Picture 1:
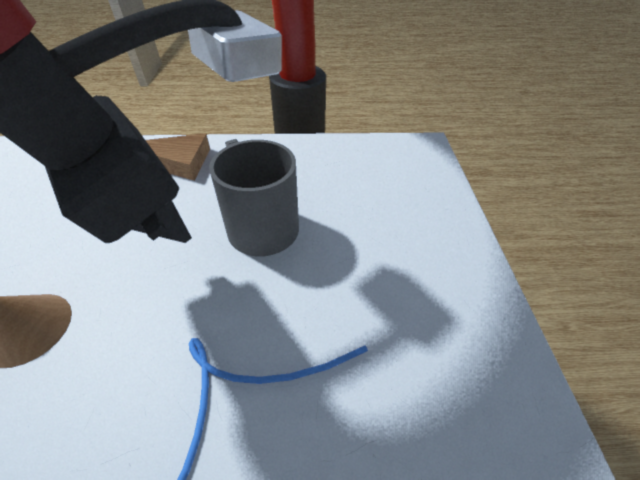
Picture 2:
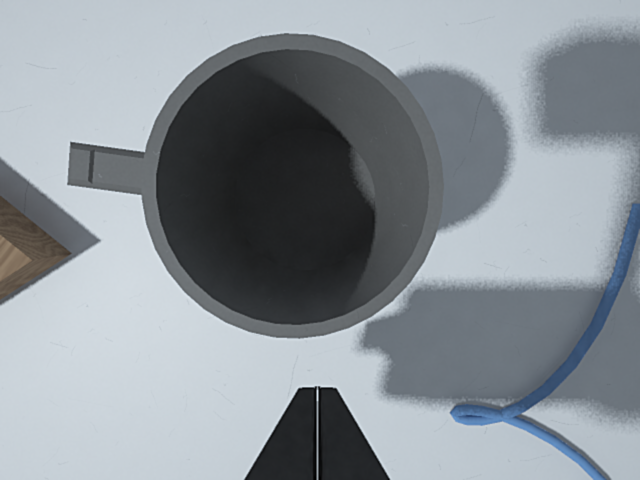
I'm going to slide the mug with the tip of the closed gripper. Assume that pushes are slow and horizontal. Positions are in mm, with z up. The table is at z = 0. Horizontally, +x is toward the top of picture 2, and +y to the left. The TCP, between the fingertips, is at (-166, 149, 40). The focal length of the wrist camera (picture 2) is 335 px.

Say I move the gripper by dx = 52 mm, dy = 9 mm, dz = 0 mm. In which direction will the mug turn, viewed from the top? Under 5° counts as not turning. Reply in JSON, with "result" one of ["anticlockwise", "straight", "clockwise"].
{"result": "straight"}

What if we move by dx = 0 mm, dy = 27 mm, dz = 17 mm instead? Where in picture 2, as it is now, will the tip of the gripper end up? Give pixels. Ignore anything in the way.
(233, 421)

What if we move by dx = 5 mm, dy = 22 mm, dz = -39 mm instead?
(273, 340)

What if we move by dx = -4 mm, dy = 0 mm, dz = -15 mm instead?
(317, 382)

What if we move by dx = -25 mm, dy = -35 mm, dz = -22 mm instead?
(395, 418)

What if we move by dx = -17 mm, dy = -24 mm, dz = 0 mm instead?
(380, 435)

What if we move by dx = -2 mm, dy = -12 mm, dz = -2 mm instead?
(349, 394)

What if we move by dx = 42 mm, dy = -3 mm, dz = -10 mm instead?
(326, 275)

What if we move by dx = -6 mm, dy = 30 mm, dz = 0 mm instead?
(238, 408)
